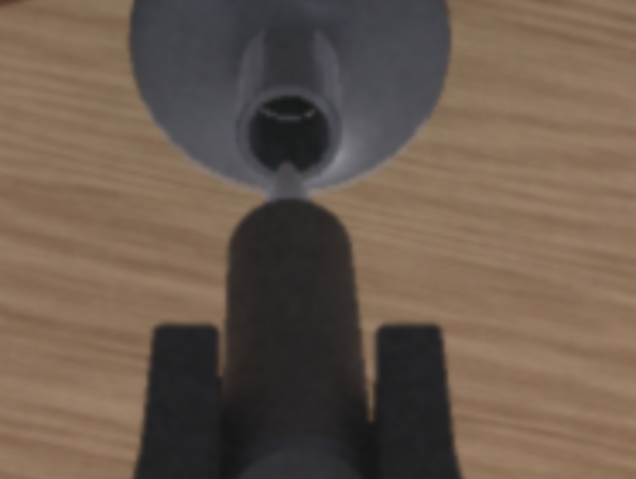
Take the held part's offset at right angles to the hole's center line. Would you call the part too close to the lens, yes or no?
No
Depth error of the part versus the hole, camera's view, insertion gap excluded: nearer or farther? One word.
farther
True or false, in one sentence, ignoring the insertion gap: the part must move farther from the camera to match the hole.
False, it must not move farther from the camera.
